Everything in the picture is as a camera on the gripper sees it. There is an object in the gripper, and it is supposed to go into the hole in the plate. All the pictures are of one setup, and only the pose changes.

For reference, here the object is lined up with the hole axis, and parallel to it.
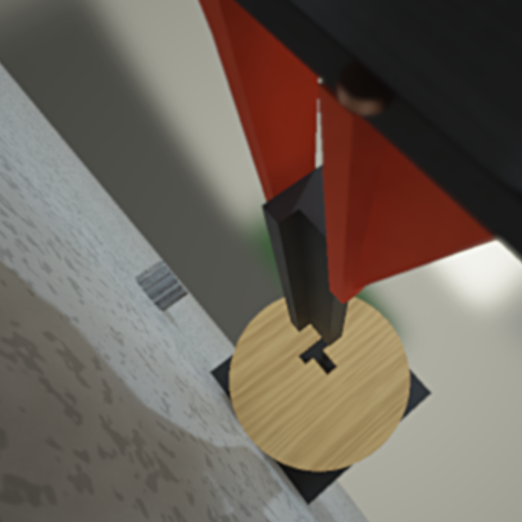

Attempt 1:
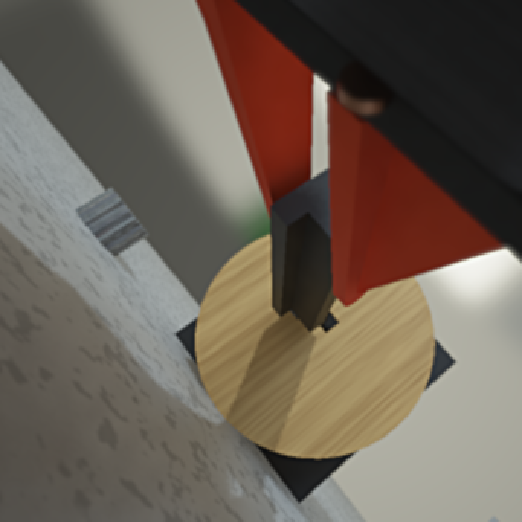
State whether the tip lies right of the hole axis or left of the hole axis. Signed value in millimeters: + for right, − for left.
-6.9

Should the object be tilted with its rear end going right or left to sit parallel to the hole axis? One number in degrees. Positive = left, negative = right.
5

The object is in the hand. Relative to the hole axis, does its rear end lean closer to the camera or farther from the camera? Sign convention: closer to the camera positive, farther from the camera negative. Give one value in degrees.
4

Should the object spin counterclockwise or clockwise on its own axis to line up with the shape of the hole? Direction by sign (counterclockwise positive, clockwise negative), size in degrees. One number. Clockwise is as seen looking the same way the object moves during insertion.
0

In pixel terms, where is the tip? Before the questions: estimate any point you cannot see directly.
x=302, y=311

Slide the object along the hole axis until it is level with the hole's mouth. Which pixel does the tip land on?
x=303, y=315

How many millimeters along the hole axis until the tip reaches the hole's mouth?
5.6 mm

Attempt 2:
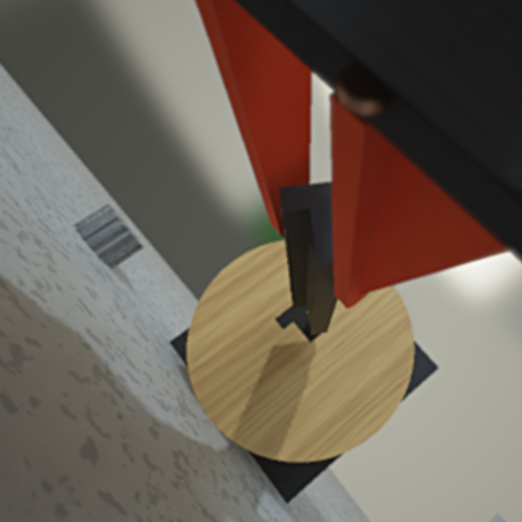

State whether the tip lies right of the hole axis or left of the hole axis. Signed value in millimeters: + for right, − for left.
5.5

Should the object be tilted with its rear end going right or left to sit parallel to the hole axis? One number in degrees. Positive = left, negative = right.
2

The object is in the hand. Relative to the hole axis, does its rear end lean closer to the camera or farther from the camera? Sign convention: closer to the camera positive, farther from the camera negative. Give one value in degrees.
4

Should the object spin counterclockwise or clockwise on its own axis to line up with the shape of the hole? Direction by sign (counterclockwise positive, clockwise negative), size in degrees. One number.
30

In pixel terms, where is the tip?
x=315, y=312

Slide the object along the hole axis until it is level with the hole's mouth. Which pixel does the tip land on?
x=315, y=322

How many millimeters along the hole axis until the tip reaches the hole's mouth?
Hard to tell at this size: probably 3 to 22 mm. A closer look would settle it.

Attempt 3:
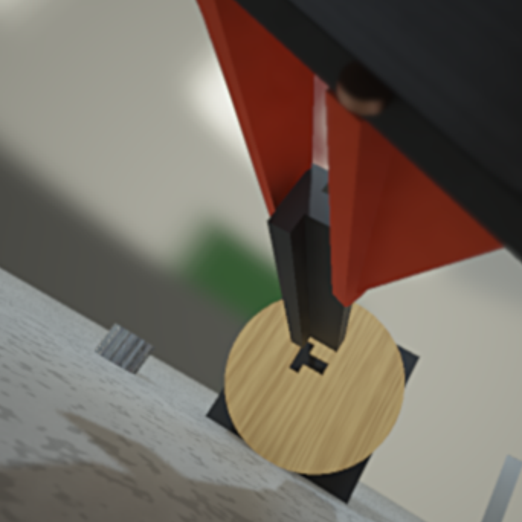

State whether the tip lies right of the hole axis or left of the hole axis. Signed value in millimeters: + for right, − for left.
5.7

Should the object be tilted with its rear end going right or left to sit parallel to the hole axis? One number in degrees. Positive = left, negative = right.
0

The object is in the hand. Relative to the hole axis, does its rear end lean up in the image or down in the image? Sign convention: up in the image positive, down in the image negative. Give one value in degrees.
3

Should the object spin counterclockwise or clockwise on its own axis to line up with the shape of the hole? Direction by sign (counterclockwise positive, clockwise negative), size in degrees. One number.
1

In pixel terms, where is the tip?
x=321, y=334

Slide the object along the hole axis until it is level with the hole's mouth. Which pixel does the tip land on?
x=321, y=366

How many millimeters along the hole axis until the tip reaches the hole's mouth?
Hard to tell from nearly end-on: probably 52 to 76 mm. A look from the side would settle it.

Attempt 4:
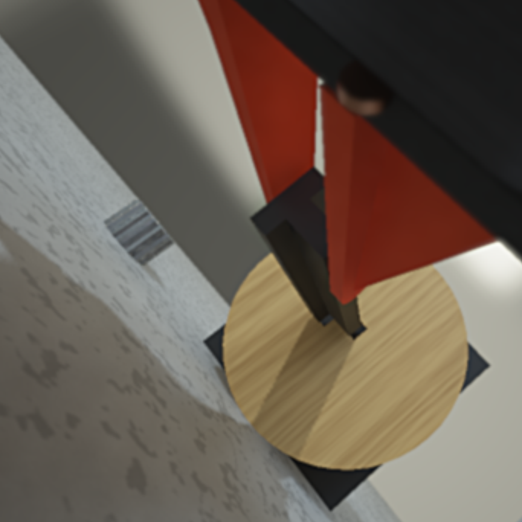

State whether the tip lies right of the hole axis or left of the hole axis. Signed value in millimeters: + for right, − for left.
-2.2

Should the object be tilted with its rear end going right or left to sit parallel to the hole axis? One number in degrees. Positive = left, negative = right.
-5

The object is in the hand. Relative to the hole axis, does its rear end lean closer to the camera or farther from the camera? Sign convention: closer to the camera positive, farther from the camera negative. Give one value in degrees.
2

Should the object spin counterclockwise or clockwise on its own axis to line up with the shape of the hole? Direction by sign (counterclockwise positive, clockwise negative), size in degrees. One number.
0

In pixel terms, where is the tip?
x=340, y=314

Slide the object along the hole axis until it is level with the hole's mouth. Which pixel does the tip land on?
x=340, y=316

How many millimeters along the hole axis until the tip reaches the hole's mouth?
3.2 mm

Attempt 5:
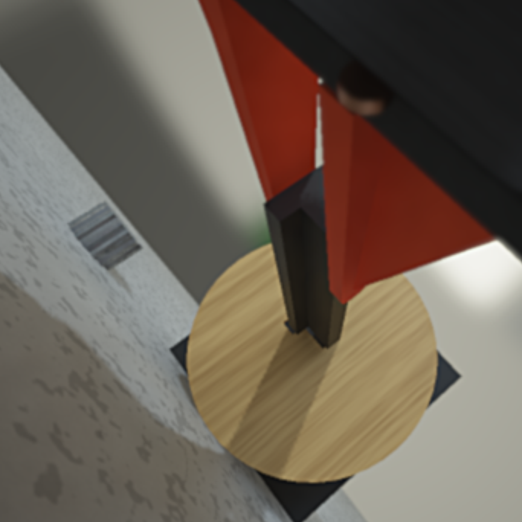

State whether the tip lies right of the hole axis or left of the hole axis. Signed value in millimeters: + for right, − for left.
2.0

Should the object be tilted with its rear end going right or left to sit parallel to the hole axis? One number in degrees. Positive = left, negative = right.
1

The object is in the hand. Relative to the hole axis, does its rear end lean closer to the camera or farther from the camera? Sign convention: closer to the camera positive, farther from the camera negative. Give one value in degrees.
-1

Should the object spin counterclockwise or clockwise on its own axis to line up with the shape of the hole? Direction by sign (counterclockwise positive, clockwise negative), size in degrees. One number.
0

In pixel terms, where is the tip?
x=319, y=327

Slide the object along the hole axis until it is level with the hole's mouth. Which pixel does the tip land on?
x=319, y=328

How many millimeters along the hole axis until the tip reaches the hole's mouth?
0.4 mm

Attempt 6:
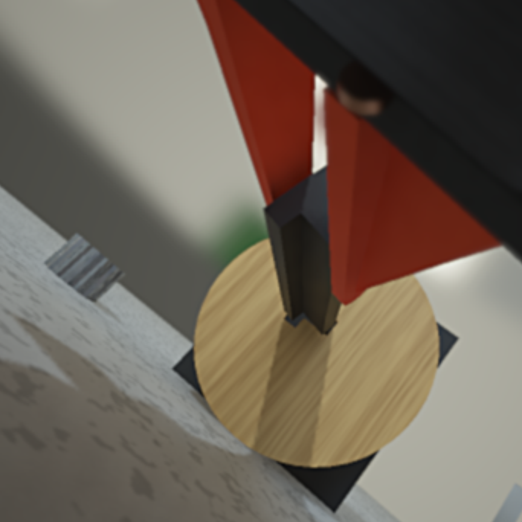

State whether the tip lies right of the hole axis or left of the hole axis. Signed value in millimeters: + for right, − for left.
-0.2

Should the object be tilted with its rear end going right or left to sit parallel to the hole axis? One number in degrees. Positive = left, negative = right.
2

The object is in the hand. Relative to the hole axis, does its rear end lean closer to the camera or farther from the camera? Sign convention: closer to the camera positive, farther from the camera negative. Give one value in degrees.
4

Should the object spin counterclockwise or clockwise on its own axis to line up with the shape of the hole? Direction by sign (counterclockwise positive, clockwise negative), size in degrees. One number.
12

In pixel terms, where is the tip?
x=314, y=313

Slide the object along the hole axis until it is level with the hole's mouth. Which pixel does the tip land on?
x=314, y=315

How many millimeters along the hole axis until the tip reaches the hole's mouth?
2.5 mm

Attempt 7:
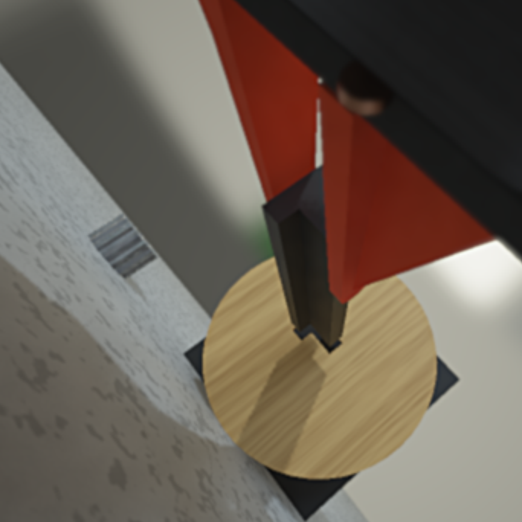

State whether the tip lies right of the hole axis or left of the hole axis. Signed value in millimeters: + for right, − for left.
-0.2

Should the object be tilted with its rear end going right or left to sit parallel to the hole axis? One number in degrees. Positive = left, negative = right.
0

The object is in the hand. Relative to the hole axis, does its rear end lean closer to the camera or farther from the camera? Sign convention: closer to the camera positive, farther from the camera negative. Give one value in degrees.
0

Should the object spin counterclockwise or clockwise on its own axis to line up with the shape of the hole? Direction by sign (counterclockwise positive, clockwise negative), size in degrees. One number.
0

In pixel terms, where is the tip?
x=321, y=325

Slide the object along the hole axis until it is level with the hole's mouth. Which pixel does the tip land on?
x=321, y=332

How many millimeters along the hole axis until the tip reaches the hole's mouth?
Hard to tell at this size: probably 0 to 19 mm. A closer look would settle it.
